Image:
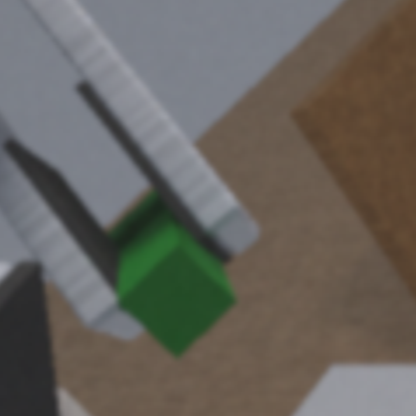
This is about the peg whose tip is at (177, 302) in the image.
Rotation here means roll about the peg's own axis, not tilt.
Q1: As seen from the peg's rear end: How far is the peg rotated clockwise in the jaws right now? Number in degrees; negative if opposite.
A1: 4.8
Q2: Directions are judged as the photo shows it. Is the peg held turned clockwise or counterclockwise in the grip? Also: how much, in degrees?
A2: 4.8 deg counterclockwise
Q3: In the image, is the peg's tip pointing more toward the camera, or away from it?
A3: Toward
